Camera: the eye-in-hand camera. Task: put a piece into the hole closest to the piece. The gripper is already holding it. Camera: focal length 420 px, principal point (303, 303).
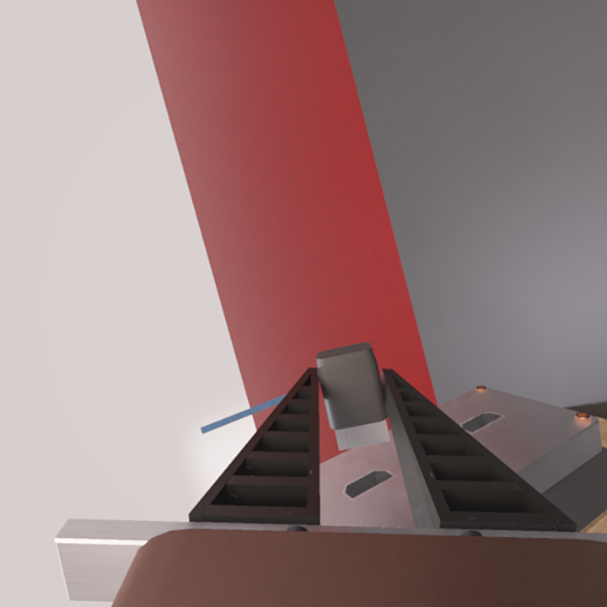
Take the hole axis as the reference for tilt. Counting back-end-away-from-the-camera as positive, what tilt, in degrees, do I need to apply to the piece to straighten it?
-2 degrees

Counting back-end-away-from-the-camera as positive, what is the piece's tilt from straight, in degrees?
2 degrees

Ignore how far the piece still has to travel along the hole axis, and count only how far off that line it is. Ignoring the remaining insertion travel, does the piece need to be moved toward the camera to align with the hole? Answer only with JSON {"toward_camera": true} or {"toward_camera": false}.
{"toward_camera": false}

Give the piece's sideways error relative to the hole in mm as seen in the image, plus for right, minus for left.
+2.1 mm

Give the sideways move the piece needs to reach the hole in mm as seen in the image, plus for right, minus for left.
-2.1 mm

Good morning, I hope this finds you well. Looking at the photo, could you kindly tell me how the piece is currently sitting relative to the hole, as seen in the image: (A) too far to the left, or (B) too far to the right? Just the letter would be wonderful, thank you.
B

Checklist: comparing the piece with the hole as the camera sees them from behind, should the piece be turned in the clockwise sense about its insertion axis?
No

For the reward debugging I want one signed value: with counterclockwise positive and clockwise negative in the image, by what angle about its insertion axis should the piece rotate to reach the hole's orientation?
30°

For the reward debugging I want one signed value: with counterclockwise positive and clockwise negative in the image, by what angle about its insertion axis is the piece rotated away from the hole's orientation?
-30°
